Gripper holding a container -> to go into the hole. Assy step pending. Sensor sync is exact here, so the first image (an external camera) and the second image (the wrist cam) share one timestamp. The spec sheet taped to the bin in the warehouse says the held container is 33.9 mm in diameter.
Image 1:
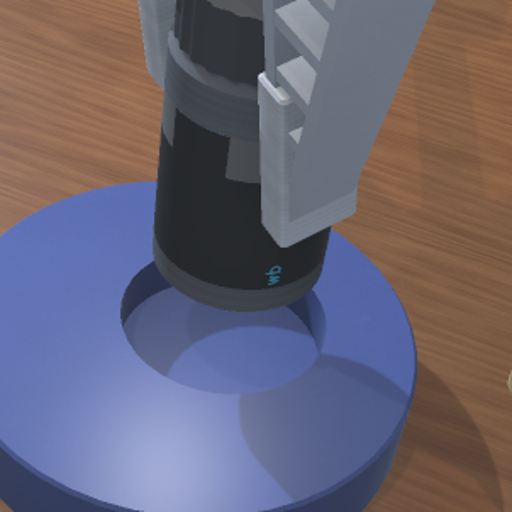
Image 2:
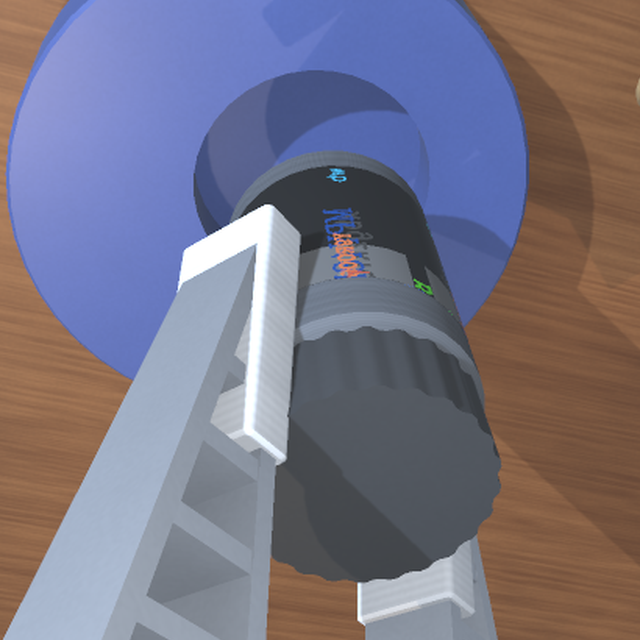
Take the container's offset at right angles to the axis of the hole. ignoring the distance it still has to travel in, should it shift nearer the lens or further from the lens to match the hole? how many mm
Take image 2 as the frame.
nearer the lens, 1 mm
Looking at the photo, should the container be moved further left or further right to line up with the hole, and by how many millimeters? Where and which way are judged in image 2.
Further left, 1 mm
